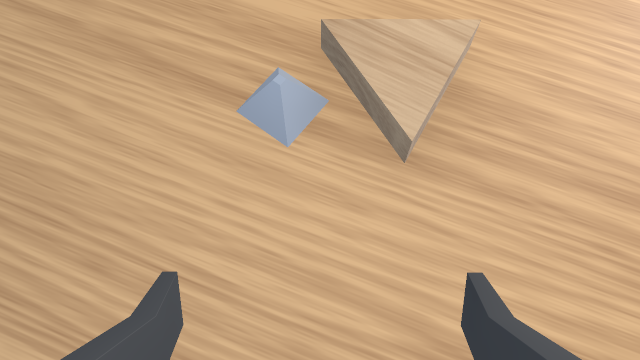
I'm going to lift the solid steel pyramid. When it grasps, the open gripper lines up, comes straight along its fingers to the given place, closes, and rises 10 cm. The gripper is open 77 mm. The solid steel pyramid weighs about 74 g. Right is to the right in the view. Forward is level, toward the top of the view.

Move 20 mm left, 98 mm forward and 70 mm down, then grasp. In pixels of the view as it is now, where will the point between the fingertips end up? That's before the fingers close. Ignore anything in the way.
(278, 115)

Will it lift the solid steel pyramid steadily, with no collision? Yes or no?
No

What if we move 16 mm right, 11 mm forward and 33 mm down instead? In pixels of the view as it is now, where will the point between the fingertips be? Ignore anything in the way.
(369, 283)

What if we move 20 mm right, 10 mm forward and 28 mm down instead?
(382, 284)

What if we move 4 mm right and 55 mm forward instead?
(333, 122)

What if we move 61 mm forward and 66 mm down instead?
(321, 183)

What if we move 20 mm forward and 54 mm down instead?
(321, 271)

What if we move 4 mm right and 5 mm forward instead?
(336, 279)
